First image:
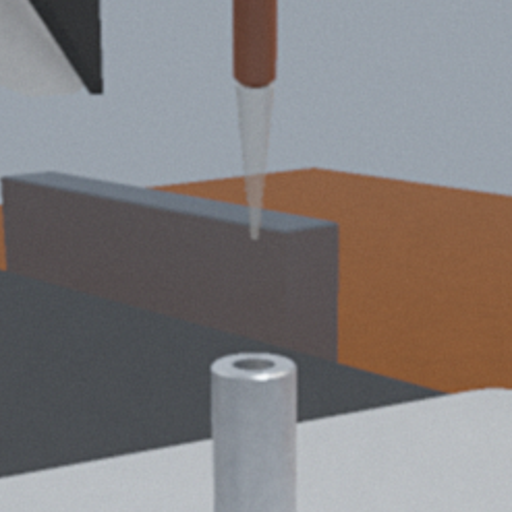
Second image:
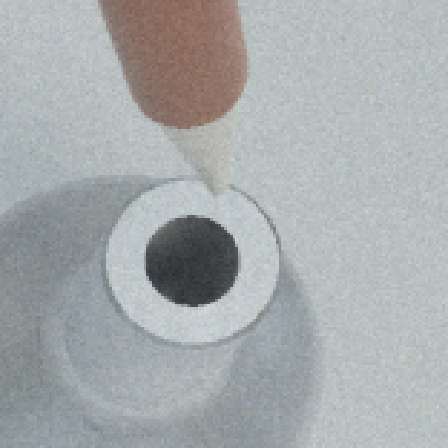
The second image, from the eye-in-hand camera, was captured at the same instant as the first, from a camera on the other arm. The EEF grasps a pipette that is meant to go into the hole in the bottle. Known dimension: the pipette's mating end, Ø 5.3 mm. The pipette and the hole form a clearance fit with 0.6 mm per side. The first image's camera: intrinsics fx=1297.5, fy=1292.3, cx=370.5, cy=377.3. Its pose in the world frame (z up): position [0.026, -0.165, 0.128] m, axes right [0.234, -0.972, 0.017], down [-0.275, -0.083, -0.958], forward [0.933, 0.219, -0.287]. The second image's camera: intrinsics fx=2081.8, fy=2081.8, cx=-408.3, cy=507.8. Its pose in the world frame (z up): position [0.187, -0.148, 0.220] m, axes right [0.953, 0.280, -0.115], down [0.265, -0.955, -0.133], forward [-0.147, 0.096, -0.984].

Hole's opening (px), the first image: (253, 364)
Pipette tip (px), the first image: (254, 237)
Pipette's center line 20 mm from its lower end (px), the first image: (254, 101)
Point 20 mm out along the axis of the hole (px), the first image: (252, 230)
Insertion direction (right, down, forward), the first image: [-0.02, 0.96, 0.29]
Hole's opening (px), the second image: (192, 261)
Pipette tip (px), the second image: (219, 188)
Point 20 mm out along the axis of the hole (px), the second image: (248, 178)
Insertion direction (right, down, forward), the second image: [0.11, 0.13, 0.98]
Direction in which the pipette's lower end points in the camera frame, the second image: [0.35, 0.11, 0.93]
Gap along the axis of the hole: 19.3 mm
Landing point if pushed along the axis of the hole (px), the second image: (168, 267)
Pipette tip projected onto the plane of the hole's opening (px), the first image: (255, 367)

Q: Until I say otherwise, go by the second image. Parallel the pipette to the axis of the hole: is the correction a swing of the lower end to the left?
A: Yes

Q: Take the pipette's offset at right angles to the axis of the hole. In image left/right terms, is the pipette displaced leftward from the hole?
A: Yes

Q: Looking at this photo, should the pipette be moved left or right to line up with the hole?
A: It should be moved right.

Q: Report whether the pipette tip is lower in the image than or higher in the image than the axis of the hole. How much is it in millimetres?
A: Lower, 0.4 mm
